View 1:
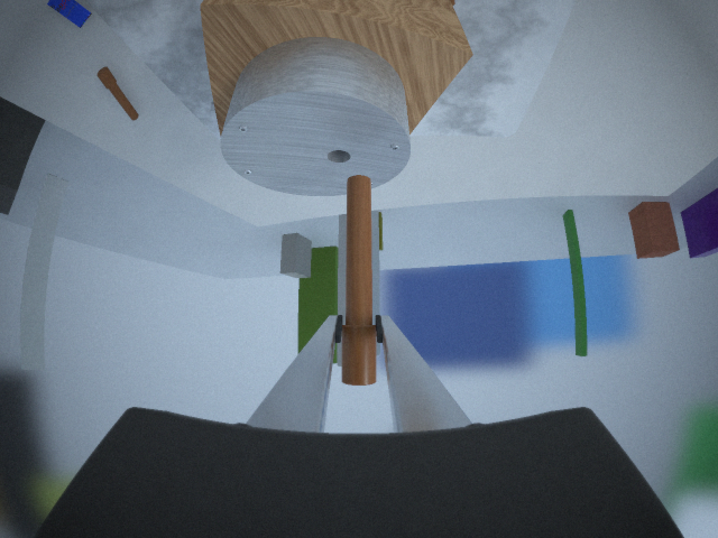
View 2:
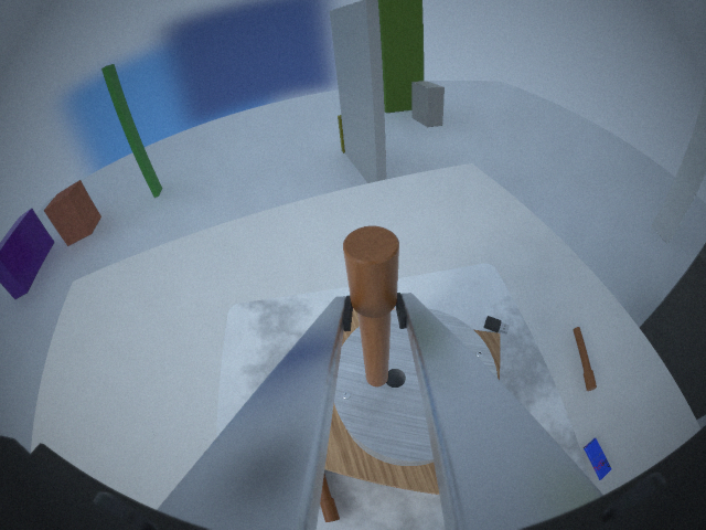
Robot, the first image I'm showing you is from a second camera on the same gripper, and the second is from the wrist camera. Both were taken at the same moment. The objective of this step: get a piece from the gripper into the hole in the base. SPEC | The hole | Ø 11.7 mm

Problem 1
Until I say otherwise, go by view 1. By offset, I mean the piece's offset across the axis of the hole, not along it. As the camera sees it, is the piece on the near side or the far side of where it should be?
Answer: the near side
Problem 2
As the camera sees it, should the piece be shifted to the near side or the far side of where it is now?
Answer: the far side
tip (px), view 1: (358, 180)
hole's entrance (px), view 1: (338, 156)
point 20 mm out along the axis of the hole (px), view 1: (337, 192)
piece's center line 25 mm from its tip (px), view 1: (358, 232)
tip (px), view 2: (377, 376)
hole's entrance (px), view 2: (395, 378)
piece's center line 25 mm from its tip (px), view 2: (376, 355)
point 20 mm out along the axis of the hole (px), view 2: (396, 363)
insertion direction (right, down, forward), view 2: [0.08, 0.69, 0.72]
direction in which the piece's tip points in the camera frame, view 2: [0.08, 0.69, 0.72]
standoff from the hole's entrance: 16.7 mm
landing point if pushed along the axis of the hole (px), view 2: (377, 387)
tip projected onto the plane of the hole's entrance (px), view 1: (358, 150)
